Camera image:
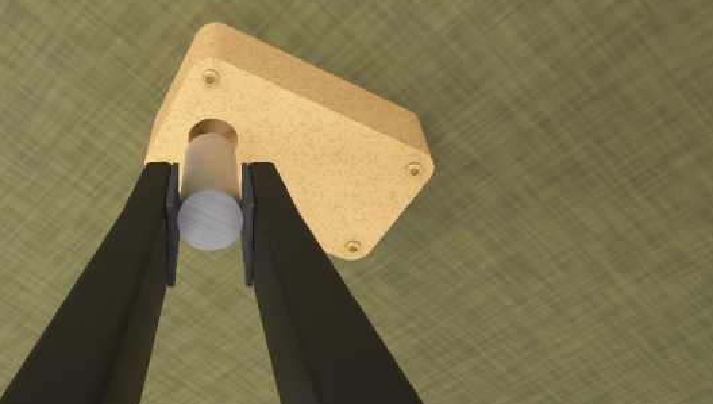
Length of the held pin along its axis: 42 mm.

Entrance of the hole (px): (212, 140)
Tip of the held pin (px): (210, 157)
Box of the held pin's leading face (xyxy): [184, 133, 235, 182]
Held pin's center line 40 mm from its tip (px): (210, 217)
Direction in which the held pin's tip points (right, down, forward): [0.00, -0.35, 0.94]
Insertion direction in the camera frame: [0.06, -0.60, 0.80]
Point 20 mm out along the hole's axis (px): (208, 184)
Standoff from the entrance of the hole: 11.9 mm
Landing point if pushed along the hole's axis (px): (212, 132)
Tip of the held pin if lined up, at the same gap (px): (210, 165)

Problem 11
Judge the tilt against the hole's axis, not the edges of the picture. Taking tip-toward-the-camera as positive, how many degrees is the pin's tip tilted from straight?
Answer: -17 degrees

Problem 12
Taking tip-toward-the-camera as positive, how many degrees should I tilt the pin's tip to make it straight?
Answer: 17 degrees

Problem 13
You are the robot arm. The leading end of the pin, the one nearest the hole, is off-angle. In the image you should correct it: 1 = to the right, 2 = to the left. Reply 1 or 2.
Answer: 1

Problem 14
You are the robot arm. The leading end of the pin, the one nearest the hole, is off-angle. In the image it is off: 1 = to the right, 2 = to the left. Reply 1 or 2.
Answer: 2

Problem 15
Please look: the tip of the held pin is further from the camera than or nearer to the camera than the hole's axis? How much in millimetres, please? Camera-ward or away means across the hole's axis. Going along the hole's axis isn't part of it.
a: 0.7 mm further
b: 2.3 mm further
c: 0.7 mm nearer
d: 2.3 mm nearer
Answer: d

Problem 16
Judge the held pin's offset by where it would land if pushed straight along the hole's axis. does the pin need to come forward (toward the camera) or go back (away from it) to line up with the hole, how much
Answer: back, 2.3 mm
